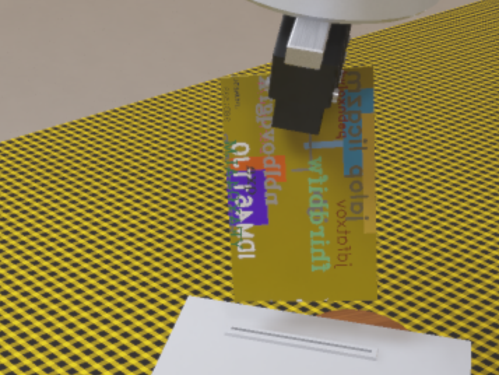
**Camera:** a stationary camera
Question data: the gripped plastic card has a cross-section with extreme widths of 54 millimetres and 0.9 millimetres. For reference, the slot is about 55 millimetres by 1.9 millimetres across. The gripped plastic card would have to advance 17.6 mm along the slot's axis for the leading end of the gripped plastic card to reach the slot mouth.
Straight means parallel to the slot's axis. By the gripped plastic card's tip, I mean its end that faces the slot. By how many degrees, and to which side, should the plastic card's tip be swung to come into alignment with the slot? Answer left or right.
8.9 degrees, left
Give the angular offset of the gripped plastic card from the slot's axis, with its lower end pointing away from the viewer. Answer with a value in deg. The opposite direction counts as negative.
-12.7
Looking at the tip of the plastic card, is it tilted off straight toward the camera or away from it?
Toward
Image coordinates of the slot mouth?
(300, 339)
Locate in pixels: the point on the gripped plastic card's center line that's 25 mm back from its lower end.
(301, 237)
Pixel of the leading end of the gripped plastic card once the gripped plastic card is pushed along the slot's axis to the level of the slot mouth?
(299, 339)
